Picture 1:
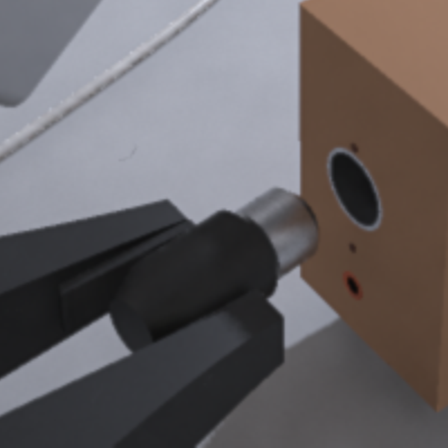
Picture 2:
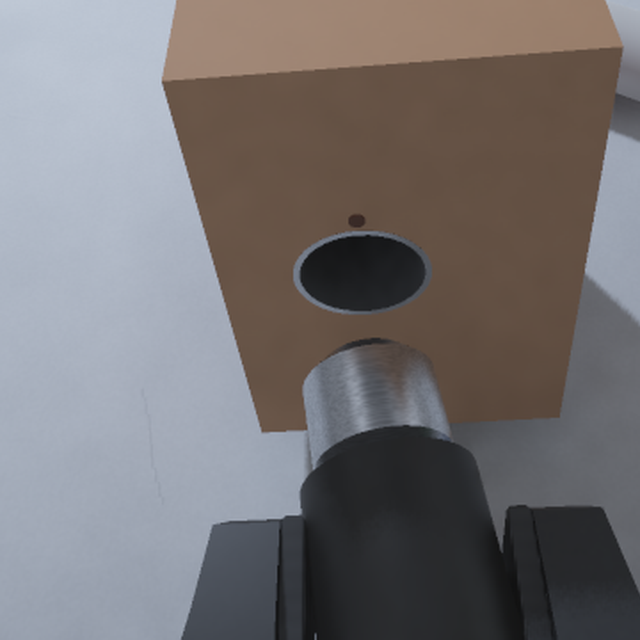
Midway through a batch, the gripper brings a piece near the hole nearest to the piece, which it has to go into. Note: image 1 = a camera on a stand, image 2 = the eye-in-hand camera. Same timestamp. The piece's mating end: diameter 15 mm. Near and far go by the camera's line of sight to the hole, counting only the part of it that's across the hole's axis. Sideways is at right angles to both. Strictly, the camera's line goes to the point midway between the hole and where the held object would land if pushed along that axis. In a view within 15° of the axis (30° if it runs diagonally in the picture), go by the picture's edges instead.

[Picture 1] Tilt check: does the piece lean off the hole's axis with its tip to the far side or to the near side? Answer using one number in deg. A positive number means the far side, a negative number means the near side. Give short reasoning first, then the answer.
Tip at (299, 216)
30 mm back along its center line: (174, 300)
If it were straight, that would be at (161, 289)
The difference has a component of 5.4 px to the near side
At about 1.98 px/mm, that's 5.4 / 1.98 = 2.7 mm
Its rear end leans asin(2.7 / 30) = 5° that way, so its tip points to the far side
Answer: 5
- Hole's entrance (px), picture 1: (354, 189)
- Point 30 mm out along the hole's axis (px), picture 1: (222, 258)
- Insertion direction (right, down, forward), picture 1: [0.74, -0.33, 0.59]
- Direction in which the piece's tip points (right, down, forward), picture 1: [0.64, -0.38, 0.67]
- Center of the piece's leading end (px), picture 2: (365, 364)
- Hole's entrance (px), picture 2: (362, 274)
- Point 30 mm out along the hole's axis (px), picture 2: (374, 519)
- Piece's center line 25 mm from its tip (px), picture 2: (411, 597)
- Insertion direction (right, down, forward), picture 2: [0.00, -0.68, 0.73]
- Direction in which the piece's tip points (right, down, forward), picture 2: [-0.13, -0.66, 0.74]
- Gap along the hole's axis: 12.7 mm
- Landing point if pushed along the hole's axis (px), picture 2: (361, 273)
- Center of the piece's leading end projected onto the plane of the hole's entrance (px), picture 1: (354, 188)
